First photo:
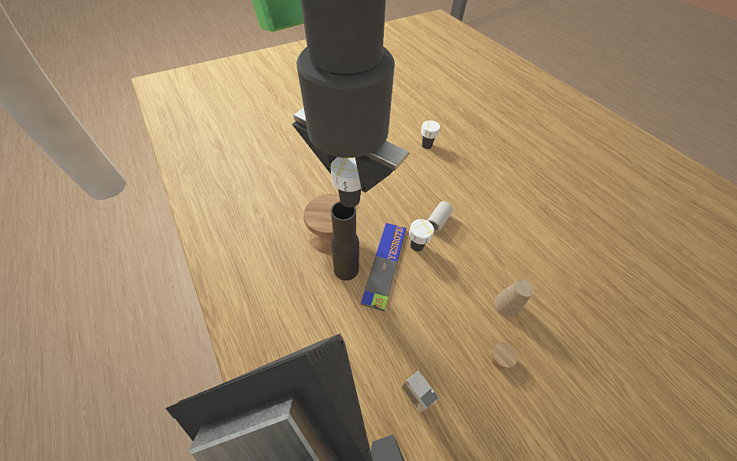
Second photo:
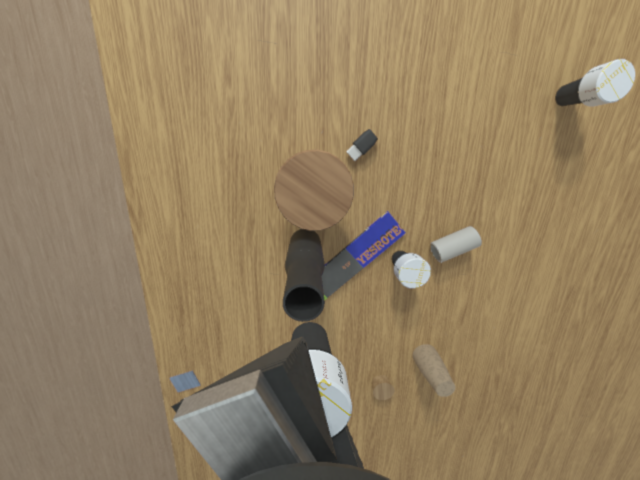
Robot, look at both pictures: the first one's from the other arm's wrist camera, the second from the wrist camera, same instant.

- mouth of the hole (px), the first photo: [343, 210]
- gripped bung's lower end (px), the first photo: [349, 199]
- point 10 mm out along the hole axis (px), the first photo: [343, 204]
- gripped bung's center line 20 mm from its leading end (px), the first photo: [349, 186]
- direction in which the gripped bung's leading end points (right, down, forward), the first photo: [-0.03, 0.58, 0.82]
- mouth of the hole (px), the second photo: [303, 303]
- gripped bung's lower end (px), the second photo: [309, 337]
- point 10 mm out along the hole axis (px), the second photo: [303, 311]
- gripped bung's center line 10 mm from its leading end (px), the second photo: [309, 349]
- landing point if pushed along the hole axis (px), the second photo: [309, 314]
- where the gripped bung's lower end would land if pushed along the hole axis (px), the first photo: [350, 214]

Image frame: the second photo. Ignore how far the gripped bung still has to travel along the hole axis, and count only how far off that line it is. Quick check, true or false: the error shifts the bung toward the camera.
False

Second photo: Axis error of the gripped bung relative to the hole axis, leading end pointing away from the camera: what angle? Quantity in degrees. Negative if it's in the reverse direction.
0

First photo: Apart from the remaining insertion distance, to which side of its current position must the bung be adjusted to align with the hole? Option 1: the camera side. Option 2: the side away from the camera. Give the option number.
2

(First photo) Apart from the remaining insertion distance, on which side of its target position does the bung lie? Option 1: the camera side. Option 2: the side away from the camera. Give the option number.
1
